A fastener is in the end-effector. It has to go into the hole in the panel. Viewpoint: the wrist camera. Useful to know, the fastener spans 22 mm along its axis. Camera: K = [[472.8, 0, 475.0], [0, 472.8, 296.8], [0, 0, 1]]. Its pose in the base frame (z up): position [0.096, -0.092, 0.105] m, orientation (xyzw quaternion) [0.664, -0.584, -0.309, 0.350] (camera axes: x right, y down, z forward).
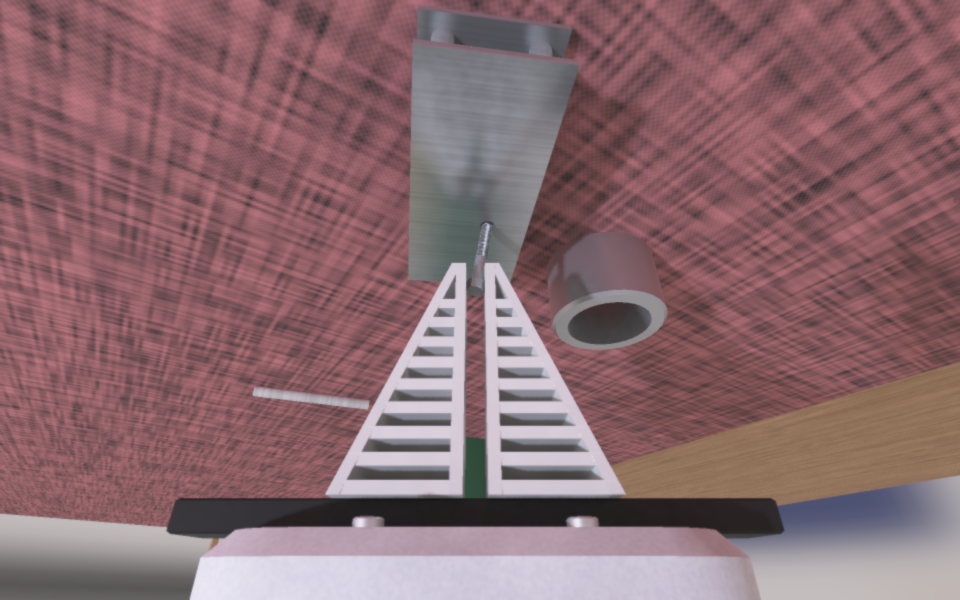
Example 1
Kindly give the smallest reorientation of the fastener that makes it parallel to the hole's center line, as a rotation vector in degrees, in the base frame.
[9, 2, 0]
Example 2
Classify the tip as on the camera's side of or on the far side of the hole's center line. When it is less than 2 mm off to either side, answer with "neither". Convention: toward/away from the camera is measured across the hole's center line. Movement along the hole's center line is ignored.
neither
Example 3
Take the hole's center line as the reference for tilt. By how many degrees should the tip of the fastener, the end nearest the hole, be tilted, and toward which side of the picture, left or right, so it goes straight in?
9° to the left
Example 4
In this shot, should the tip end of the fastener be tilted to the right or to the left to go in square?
It should be tilted to the left.
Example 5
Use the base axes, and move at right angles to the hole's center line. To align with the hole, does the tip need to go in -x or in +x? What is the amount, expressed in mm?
0 mm
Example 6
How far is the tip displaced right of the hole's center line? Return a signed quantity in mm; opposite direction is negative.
0
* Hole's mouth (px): [487, 226]
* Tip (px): [487, 226]
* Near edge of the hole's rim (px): [487, 221]
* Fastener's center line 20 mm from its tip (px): [475, 285]
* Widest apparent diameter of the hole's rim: 15 px
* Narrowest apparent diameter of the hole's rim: 10 px
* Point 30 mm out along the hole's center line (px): [488, 319]
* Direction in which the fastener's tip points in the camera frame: [0.16, -0.82, 0.55]
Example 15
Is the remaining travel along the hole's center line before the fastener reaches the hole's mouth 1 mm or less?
Yes
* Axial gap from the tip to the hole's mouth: 0 mm
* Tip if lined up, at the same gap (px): [487, 227]
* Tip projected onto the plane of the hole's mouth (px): [487, 225]
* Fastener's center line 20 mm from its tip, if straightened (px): [488, 286]
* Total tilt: 9 degrees
